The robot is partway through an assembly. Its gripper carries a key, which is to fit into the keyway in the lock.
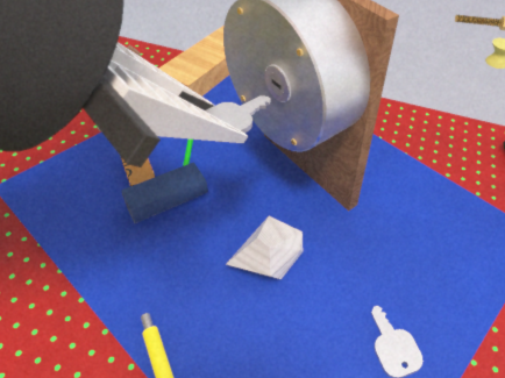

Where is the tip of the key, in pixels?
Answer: (269, 99)

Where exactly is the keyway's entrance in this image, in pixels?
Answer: (276, 84)

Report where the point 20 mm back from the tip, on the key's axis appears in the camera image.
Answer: (241, 113)

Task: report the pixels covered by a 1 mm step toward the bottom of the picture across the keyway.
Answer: 1.6

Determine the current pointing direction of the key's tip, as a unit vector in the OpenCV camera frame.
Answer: [0.71, -0.43, 0.56]

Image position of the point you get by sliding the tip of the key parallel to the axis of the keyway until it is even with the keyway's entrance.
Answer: (289, 89)

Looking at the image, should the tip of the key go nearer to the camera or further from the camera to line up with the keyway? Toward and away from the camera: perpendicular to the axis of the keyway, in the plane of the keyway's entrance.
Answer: further

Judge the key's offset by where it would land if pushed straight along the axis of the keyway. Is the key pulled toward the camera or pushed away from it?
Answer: pulled

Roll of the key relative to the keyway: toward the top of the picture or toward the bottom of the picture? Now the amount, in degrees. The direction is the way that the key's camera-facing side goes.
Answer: Hard to tell from this view: somewhere between 19.0 deg up and 18.0 deg down. A closer look or another angle would help.
